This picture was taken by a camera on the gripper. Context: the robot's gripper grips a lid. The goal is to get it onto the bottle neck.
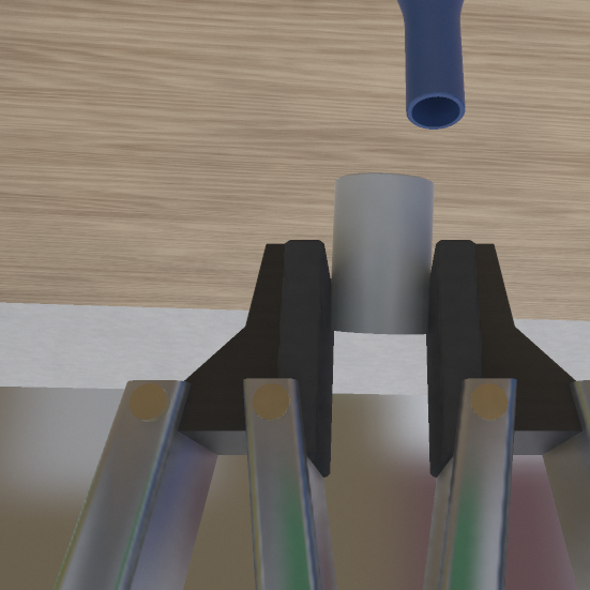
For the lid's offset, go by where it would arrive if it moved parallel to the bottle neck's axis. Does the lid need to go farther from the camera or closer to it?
Farther from the camera, by 5.0 mm.
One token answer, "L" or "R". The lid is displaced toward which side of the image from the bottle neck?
L
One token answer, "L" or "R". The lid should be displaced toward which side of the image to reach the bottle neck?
R
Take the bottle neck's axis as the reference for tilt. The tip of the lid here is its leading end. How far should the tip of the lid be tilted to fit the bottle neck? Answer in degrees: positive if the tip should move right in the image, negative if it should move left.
-3°
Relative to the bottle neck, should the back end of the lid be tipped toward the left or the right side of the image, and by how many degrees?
Toward the right side, 3 degrees
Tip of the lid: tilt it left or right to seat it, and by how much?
Left by 3°
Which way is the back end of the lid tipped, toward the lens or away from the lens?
Away from the lens
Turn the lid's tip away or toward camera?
away
